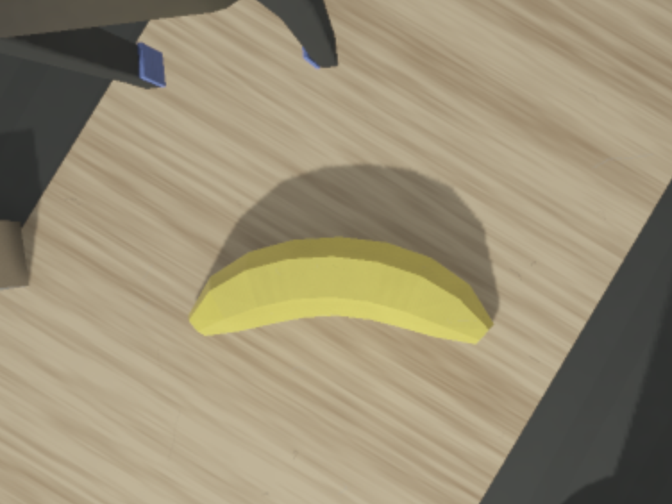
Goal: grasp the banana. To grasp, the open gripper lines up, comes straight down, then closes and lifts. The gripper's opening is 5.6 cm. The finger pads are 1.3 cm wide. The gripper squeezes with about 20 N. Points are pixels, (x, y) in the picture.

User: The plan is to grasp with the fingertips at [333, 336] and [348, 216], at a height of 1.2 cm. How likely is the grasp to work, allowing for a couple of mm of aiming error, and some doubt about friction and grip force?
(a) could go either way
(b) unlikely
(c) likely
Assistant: c
